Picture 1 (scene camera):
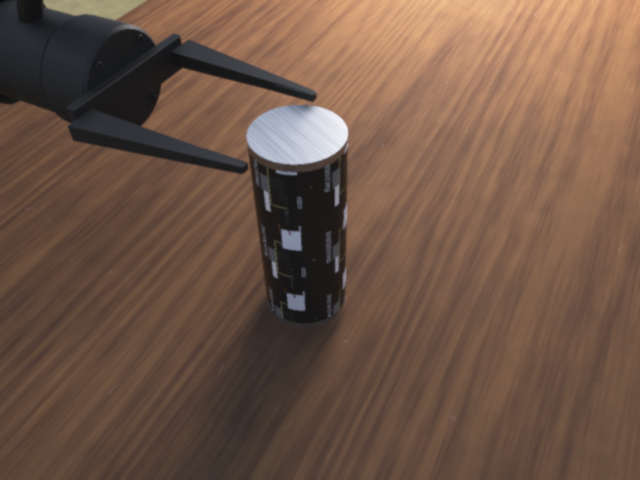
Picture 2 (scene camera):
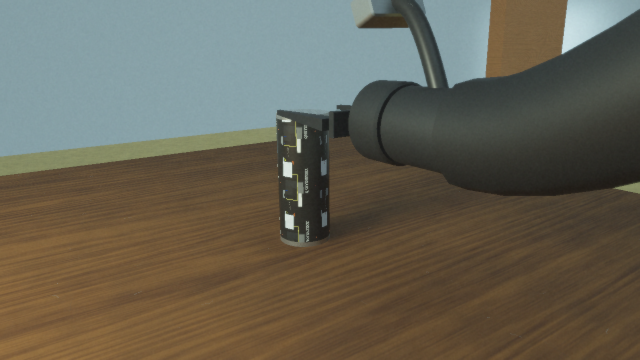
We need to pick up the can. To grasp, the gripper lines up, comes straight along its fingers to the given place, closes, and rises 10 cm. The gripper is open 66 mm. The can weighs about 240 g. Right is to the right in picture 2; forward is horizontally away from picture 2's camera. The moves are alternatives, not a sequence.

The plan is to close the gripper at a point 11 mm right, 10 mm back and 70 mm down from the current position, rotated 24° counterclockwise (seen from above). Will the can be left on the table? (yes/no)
yes

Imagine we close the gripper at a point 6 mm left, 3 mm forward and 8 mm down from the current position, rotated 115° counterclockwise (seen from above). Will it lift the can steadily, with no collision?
Yes.

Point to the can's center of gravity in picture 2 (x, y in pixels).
(303, 176)

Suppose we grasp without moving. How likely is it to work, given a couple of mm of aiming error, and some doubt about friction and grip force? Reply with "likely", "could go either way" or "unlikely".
could go either way

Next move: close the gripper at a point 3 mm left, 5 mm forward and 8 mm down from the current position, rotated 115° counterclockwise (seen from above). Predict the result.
It's held firmly, and lifts cleanly.

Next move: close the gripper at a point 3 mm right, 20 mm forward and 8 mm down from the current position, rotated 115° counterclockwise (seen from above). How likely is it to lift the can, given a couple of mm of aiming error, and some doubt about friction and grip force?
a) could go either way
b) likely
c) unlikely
c
